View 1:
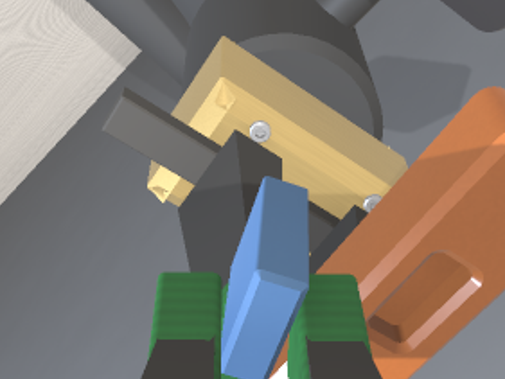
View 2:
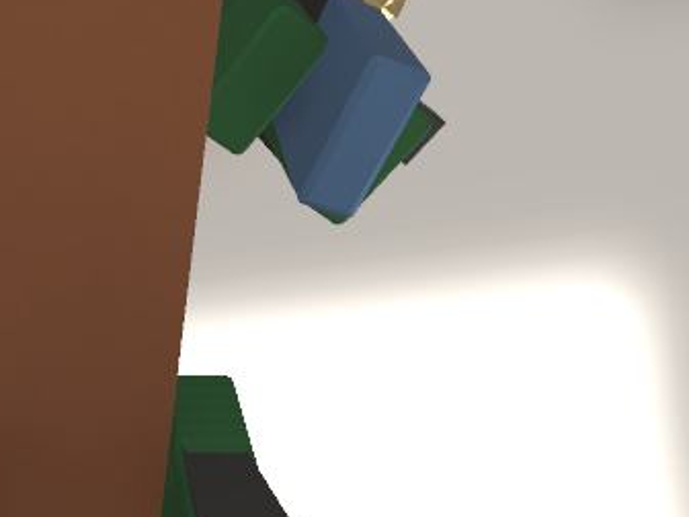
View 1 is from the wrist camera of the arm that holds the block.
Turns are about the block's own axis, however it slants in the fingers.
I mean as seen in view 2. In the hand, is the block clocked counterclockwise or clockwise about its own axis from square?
Counterclockwise
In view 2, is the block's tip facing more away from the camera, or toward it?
Toward
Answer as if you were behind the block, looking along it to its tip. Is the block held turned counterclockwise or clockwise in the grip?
Clockwise
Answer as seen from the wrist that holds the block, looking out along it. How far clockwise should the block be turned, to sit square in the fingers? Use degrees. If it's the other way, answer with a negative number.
-16
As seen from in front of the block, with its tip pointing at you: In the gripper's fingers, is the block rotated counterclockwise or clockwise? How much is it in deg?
Counterclockwise, 16 degrees
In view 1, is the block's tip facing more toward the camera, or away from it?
Away
